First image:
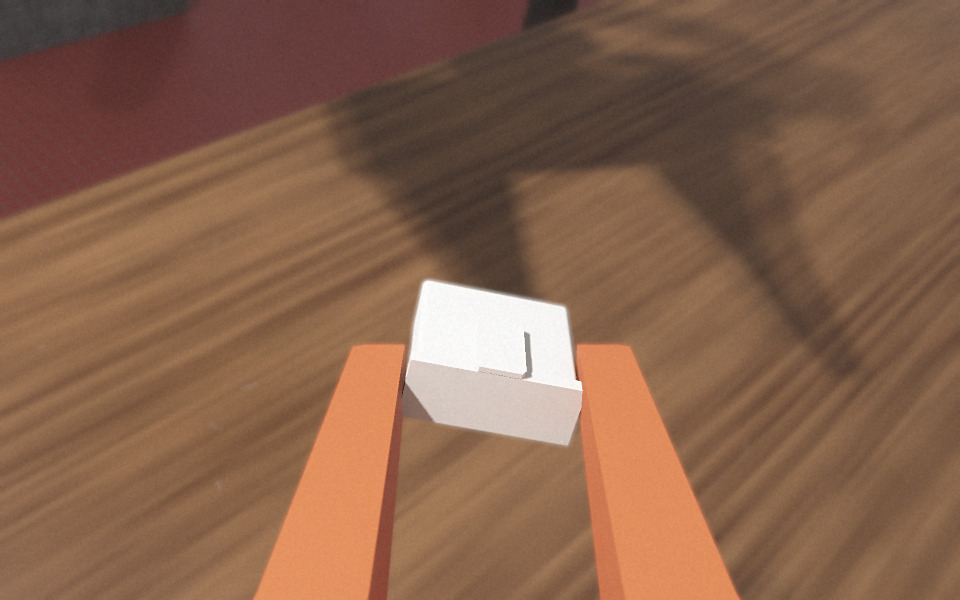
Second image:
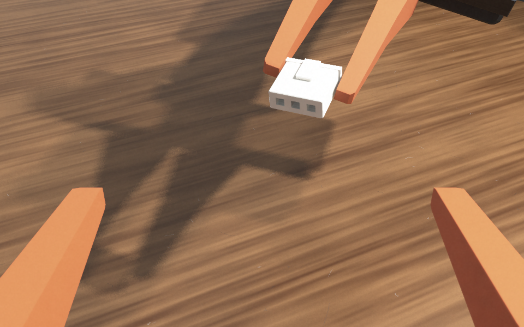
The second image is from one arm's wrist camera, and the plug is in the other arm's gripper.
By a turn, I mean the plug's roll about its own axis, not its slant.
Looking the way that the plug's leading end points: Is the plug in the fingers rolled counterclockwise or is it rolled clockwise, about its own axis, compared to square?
Clockwise
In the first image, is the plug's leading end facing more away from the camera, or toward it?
Away
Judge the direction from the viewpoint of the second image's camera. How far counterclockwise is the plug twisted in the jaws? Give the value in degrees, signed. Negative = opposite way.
12.7
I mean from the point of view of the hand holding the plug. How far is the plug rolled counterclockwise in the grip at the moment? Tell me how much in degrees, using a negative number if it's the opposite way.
-12.7
